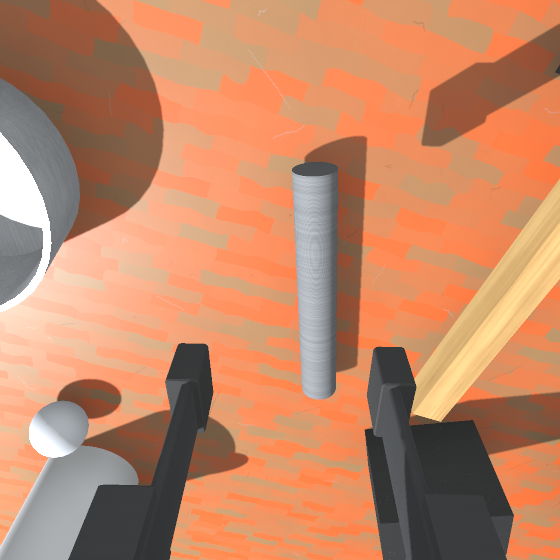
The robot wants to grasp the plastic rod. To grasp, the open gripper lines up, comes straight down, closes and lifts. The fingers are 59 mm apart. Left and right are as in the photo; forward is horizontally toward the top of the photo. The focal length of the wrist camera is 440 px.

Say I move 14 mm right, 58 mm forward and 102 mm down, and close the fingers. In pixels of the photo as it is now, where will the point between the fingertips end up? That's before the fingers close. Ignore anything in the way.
[321, 142]

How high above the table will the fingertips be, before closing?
11 mm

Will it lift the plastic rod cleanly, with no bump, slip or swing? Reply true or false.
false
